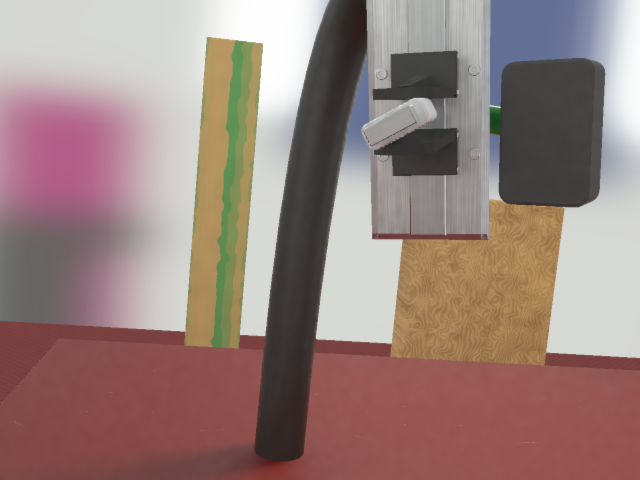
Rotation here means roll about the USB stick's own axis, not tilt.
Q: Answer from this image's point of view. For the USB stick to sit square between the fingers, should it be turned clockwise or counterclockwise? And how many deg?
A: Clockwise, 26 degrees
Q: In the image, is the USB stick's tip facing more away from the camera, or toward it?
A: Toward
